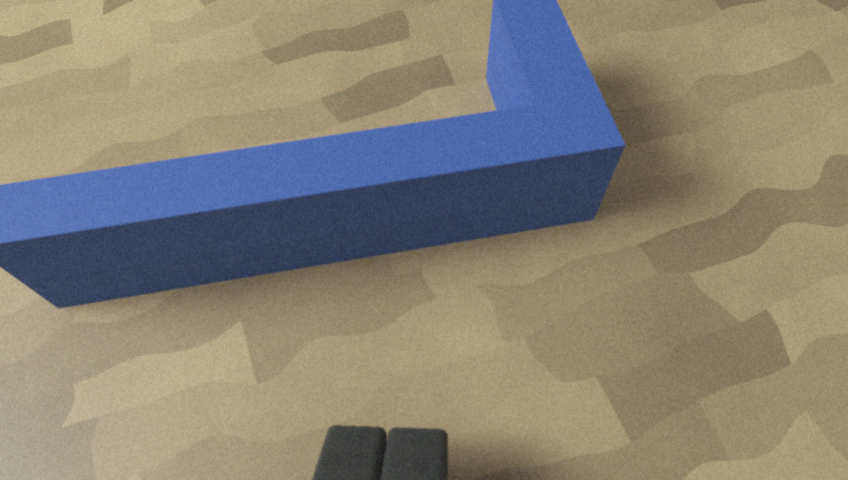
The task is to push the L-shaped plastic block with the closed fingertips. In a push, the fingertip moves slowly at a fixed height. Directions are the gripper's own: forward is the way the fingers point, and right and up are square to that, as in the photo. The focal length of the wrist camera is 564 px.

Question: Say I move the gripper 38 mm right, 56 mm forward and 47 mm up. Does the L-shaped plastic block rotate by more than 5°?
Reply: Yes

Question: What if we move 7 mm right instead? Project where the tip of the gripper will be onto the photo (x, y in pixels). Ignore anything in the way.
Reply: [426, 471]

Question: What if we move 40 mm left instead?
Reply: [176, 462]
